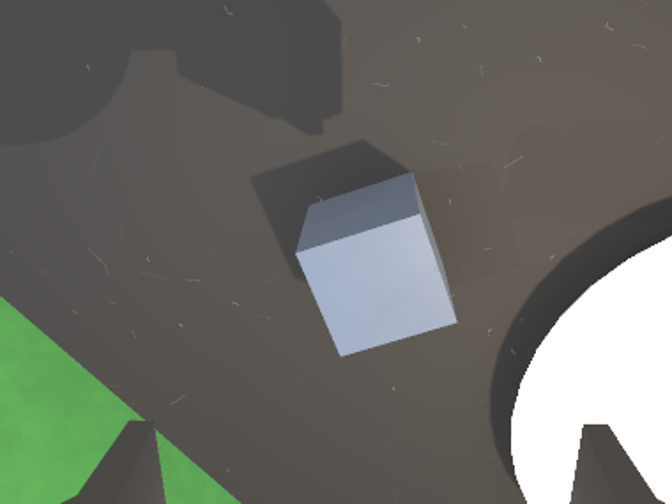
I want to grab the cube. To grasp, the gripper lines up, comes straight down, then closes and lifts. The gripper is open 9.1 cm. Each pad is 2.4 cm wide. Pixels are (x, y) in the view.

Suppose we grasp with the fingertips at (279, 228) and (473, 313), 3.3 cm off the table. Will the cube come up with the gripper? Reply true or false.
true
